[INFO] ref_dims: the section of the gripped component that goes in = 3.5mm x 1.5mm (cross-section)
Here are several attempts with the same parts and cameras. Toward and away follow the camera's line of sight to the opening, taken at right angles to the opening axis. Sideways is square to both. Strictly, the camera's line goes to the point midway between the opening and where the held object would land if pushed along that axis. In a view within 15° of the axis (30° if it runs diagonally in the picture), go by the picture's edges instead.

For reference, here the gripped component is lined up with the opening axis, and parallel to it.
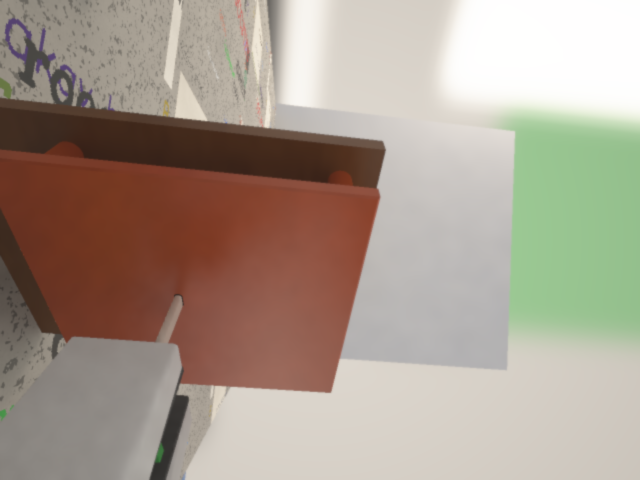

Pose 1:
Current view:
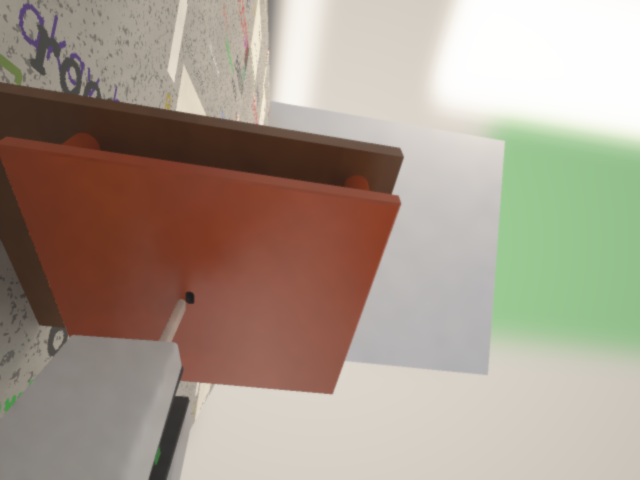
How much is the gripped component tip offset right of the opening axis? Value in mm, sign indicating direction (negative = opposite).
-1
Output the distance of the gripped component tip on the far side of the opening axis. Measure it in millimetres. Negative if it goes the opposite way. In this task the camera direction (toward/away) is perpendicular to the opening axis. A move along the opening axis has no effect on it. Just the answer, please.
3
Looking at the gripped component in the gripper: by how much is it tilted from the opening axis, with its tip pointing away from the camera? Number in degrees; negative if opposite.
1.4
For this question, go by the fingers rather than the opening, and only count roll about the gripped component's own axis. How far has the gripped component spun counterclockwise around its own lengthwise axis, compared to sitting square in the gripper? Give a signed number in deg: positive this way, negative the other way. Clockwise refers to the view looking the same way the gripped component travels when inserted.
-2.8
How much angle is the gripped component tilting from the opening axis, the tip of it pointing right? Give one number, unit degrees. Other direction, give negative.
2.6
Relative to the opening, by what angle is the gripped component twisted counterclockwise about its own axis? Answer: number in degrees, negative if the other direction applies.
0.2

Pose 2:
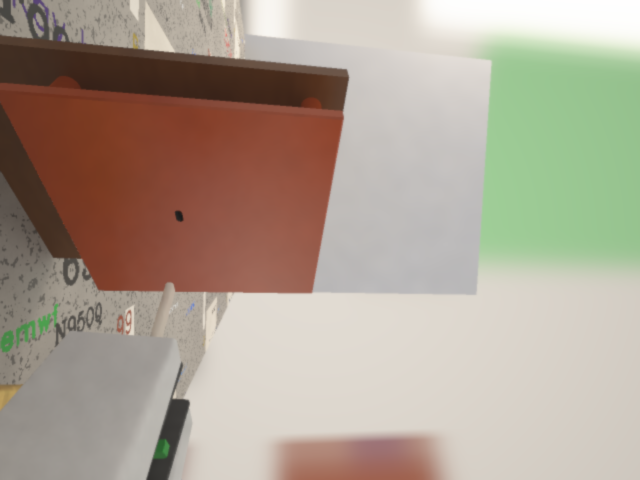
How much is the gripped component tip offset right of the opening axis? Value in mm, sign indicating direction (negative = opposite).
2
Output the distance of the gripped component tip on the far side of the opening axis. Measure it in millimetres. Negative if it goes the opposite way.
-3
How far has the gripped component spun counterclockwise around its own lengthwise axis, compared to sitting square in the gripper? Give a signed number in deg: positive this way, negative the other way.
0.1
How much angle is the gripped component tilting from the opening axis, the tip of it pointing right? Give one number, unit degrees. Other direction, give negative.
1.4
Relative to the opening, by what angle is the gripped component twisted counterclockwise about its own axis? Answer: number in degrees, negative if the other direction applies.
0.0

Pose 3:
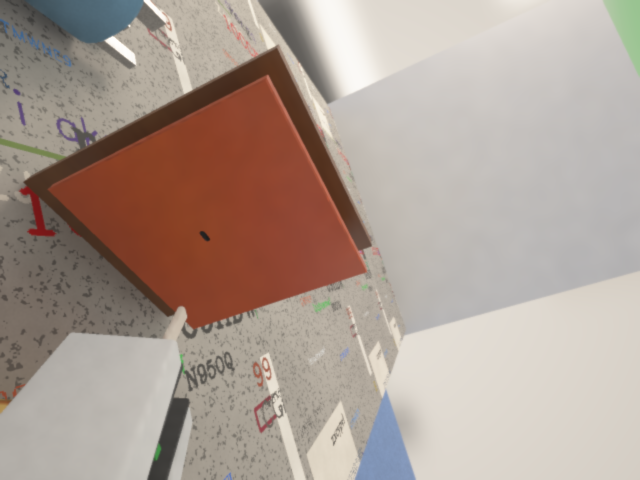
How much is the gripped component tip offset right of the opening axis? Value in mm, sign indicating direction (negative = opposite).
2
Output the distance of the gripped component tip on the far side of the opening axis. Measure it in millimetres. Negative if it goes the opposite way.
-3
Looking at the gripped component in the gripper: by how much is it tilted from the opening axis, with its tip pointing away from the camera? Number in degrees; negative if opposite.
6.0
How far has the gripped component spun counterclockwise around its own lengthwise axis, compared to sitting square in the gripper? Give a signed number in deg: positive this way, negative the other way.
8.4
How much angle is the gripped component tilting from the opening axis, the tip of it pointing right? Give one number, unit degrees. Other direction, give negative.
3.9
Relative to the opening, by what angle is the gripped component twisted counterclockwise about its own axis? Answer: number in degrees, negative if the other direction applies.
-23.1

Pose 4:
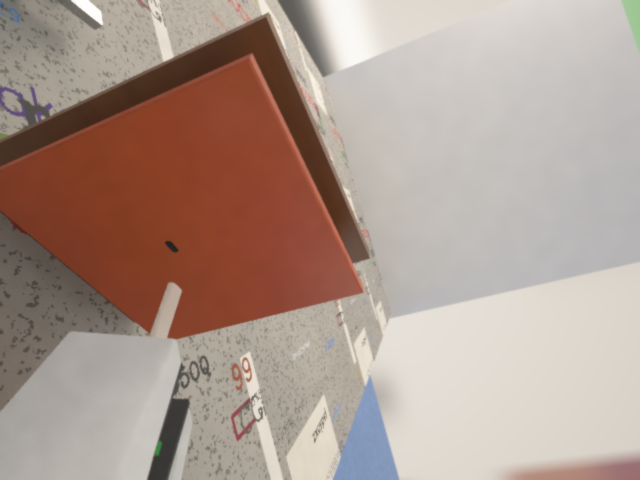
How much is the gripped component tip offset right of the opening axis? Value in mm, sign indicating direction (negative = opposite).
4
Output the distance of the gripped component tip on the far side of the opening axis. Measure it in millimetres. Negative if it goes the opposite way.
-4
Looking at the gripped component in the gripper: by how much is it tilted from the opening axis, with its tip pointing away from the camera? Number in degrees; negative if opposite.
-4.7
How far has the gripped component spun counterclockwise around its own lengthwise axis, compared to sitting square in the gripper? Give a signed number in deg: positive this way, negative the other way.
26.3
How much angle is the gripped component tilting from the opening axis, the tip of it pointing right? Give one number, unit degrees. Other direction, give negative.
-2.2
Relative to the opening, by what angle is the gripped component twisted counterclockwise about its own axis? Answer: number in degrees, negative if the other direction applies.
-2.1

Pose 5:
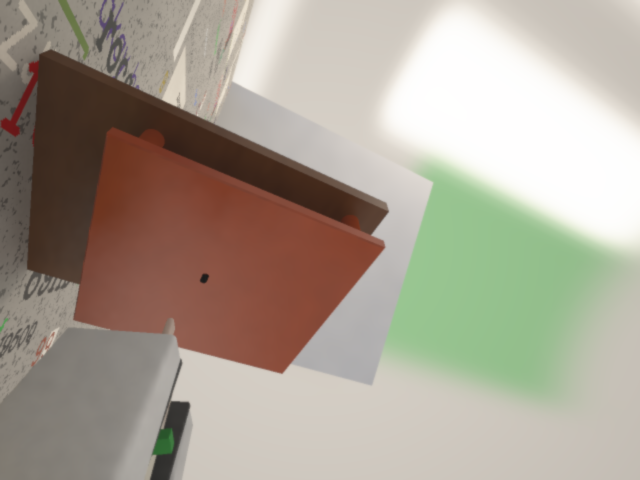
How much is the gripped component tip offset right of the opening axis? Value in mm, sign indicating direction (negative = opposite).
-4
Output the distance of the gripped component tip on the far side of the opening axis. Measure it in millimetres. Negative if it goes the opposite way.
-1
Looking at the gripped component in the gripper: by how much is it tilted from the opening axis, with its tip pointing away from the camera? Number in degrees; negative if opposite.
16.1
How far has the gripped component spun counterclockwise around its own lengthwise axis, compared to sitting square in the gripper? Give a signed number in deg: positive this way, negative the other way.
2.2
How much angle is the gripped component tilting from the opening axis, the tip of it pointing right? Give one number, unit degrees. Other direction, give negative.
-0.6
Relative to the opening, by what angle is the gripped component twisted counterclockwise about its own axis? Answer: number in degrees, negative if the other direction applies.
24.0

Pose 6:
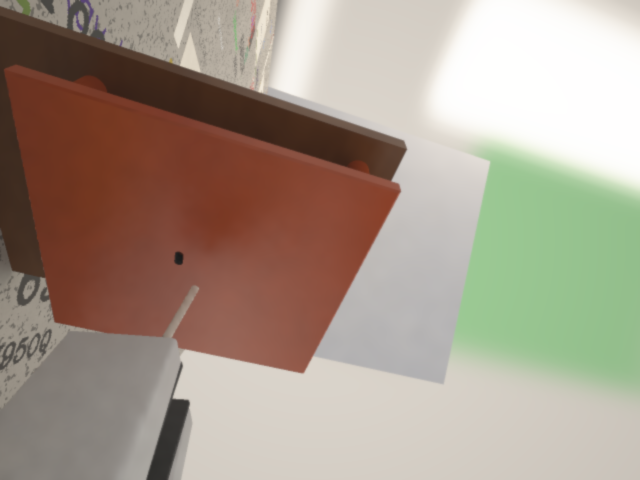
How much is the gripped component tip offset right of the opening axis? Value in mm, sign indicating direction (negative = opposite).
5
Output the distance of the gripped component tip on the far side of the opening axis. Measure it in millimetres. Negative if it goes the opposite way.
0
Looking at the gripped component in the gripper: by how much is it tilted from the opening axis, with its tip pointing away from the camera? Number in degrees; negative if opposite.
-12.8
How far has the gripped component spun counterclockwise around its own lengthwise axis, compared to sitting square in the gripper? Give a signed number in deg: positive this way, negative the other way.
-25.3
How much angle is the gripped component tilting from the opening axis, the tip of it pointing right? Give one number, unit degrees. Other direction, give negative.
6.4
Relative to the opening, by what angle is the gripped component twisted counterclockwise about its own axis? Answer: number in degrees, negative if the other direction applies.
-13.0

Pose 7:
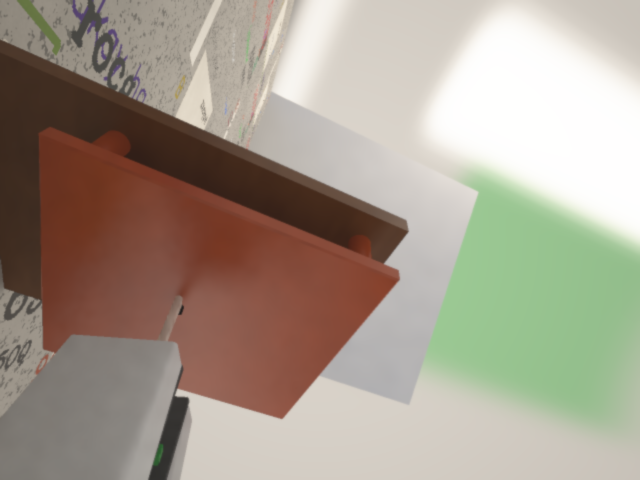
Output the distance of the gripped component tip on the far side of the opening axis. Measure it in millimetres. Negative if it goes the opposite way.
-3
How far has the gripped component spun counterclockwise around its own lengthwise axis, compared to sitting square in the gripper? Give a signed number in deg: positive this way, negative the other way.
-11.3
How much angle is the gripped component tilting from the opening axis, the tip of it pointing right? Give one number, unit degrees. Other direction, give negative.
-3.6
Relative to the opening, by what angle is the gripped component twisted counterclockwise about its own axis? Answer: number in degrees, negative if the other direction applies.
6.8
